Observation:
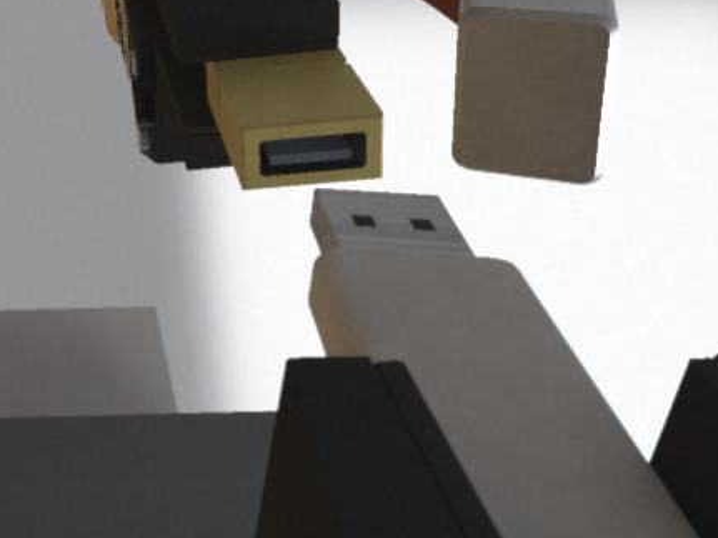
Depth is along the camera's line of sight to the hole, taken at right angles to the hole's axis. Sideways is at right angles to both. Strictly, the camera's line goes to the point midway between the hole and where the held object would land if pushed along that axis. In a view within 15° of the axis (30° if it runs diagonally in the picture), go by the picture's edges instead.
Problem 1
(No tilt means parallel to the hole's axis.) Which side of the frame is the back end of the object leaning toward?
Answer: Left
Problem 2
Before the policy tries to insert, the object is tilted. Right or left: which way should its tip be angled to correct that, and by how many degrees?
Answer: Left, 2.2 degrees
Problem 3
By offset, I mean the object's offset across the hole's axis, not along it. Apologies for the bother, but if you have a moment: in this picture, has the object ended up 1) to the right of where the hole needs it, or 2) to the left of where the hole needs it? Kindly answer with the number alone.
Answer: 1
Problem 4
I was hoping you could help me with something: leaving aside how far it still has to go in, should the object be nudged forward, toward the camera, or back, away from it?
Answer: back
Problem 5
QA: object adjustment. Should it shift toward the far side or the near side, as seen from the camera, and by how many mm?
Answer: Far side, 6.5 mm
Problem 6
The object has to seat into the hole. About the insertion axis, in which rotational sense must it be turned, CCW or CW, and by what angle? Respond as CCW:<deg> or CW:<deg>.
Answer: CCW:7.9
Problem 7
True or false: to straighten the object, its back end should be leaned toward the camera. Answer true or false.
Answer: false
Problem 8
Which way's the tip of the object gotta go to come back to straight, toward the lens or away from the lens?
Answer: Toward
